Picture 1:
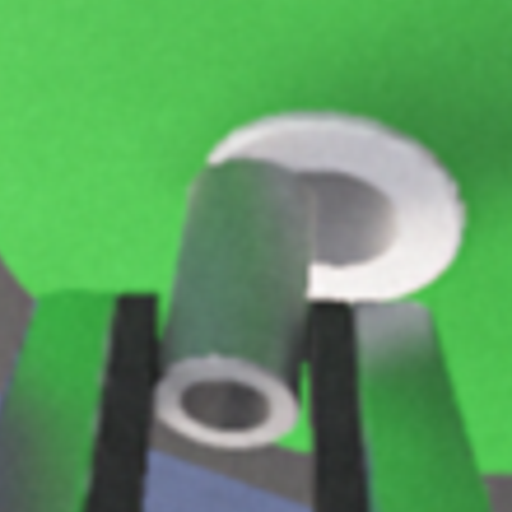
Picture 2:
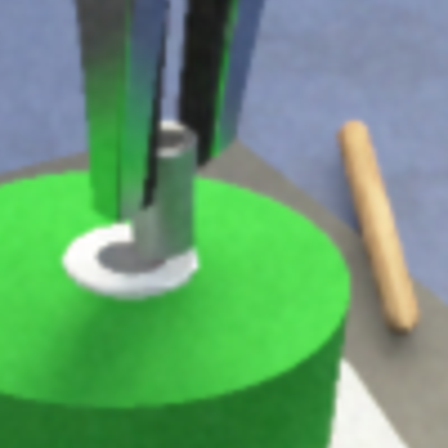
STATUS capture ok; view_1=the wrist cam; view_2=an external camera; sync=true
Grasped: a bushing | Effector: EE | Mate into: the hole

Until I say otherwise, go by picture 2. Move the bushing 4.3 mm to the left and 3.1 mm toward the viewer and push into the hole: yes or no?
No. Swing the bushing's back end 3 deg to the right and 2 deg away from the viewer, pivoting on its tip. Then make that move, and push it straight in.
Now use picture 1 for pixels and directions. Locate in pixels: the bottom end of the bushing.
(252, 202)
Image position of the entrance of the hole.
(327, 220)
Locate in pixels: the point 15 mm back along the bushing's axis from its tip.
(226, 398)
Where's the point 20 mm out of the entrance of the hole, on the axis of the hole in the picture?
(286, 493)
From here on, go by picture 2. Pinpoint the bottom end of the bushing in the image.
(163, 242)
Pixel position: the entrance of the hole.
(130, 256)
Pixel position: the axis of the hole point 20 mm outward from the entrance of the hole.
(137, 118)
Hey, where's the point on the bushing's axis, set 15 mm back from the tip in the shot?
(163, 142)
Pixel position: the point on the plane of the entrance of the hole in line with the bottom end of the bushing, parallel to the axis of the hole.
(162, 245)
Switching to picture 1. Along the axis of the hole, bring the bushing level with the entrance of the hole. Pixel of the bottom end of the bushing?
(253, 197)
